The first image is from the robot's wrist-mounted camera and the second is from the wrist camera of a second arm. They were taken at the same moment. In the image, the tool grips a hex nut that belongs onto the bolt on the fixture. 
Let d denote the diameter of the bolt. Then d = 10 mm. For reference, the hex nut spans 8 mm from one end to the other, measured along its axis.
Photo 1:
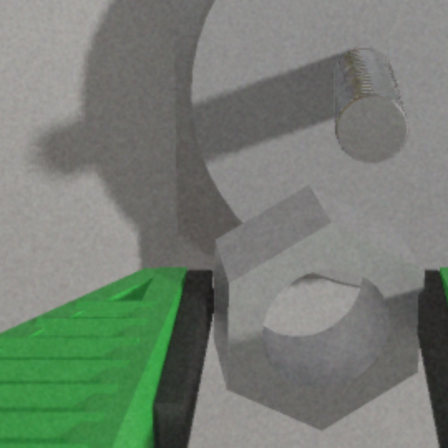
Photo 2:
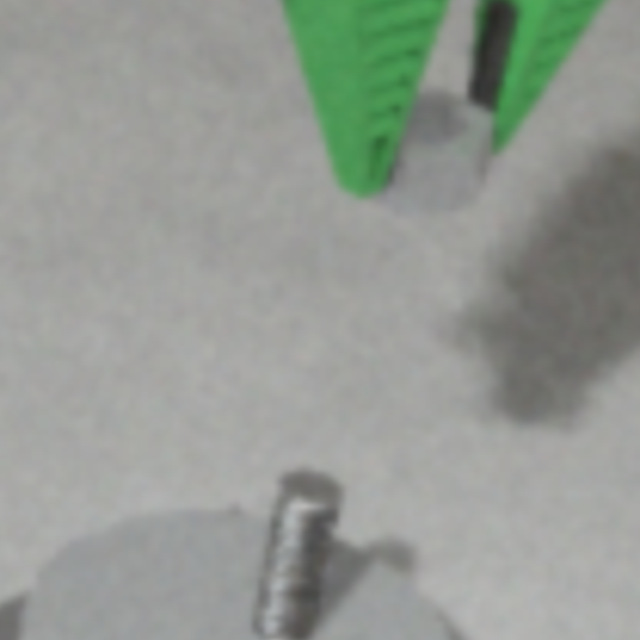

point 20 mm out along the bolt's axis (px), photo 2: (335, 367)
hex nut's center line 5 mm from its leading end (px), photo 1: (316, 308)
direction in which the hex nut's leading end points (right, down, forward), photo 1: [-0.22, -0.24, 0.94]
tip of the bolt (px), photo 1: (372, 130)
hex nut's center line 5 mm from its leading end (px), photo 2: (423, 148)
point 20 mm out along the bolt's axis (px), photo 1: (381, 185)
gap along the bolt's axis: 46.7 mm
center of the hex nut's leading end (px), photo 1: (304, 281)
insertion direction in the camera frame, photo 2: [-0.06, 0.81, 0.58]
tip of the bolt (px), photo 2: (311, 487)
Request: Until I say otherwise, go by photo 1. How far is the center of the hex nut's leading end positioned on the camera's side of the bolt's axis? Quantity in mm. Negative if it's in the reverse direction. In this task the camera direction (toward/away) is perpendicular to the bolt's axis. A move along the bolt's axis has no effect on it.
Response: 2.1
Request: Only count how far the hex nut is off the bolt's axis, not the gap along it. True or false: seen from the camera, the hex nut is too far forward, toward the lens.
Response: True
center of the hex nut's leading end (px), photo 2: (422, 181)
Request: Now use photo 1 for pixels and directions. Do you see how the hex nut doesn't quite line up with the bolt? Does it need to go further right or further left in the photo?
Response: It needs to go further right.
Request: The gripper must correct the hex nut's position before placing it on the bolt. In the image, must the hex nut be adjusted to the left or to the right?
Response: To the right
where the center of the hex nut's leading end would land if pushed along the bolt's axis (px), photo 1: (307, 119)
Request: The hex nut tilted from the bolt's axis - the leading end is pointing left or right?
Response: left
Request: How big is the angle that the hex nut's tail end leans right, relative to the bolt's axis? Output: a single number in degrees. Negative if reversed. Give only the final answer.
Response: 13
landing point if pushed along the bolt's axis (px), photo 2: (358, 474)
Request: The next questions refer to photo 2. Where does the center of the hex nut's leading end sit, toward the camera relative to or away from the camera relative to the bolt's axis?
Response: away
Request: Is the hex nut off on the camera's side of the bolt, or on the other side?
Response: the other side
